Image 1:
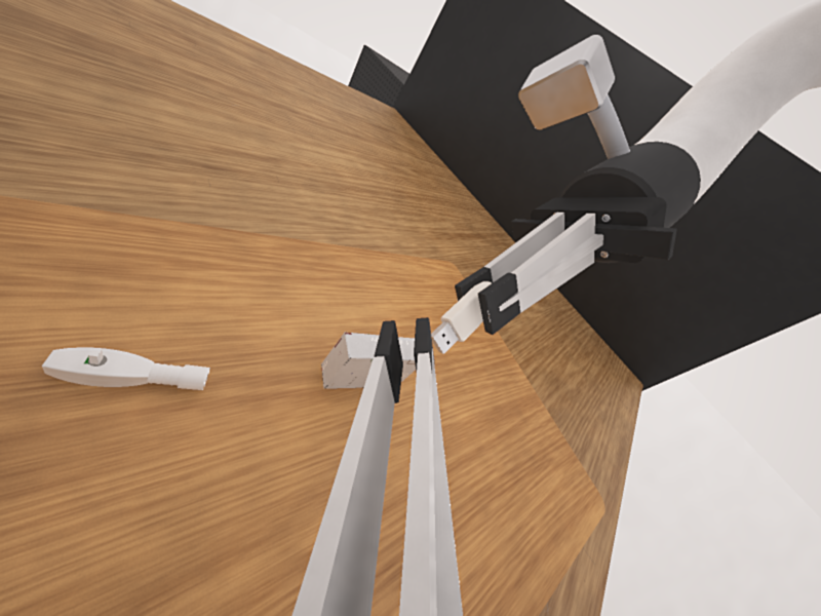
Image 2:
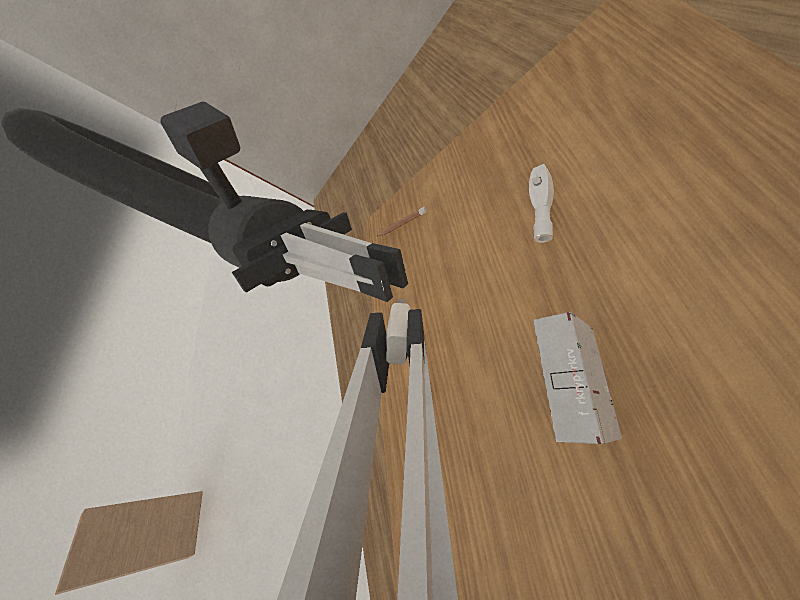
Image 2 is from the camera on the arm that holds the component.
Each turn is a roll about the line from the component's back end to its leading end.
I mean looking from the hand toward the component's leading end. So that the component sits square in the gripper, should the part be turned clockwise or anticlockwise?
anticlockwise
